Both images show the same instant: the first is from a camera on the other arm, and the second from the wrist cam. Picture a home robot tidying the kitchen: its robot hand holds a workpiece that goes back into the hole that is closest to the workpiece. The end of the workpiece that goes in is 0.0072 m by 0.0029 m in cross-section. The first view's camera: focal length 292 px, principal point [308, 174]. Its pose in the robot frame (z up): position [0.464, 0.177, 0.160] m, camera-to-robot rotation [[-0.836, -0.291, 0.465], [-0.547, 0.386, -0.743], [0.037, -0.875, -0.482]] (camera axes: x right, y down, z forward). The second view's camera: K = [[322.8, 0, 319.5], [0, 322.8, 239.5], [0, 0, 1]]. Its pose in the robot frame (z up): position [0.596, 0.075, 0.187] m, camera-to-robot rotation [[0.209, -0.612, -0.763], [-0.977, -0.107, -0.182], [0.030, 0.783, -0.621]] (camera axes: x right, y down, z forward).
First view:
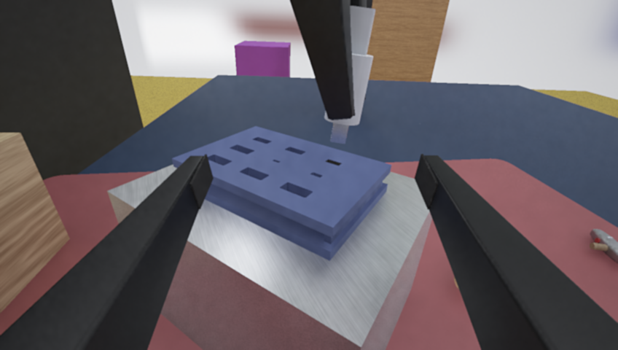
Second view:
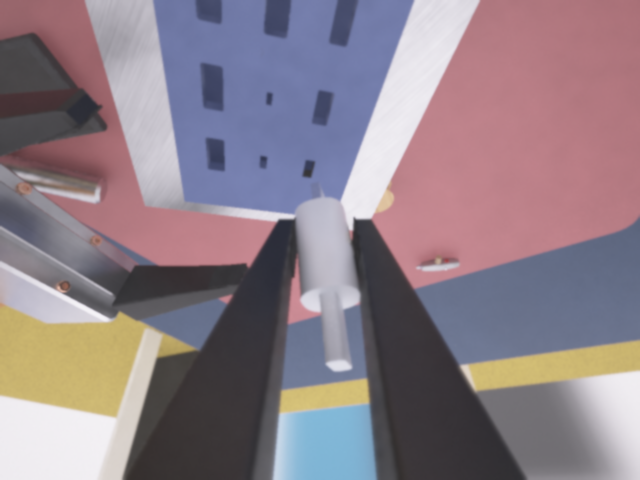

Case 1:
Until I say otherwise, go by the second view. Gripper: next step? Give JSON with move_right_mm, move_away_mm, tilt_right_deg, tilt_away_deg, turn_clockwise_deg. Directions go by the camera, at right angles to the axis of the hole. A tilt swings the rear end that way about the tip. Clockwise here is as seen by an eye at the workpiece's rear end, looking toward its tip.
{"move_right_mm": -2.9, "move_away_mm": -0.5, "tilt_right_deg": -4, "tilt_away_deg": -4, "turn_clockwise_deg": 27}

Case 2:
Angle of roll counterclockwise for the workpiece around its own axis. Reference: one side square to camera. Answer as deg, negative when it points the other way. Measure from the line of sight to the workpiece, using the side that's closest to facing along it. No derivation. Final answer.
11

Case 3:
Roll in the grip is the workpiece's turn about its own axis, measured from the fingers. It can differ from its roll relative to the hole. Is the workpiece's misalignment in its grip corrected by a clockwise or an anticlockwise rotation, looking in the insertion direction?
Clockwise
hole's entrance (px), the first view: [333, 162]
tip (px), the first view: [337, 141]
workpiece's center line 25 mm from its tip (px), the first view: [347, 89]
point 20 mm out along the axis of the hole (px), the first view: [336, 123]
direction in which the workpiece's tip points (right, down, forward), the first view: [-0.13, 0.89, 0.45]
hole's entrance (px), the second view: [308, 169]
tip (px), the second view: [317, 189]
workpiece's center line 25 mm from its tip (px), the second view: [325, 252]
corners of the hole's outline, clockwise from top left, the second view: [305, 159], [315, 161], [311, 178], [301, 176]
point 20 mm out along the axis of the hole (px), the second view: [309, 210]
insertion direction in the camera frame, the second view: [-0.03, -0.78, 0.62]
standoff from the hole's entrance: 10.0 mm
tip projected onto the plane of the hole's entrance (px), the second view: [316, 170]
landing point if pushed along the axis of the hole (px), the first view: [336, 160]
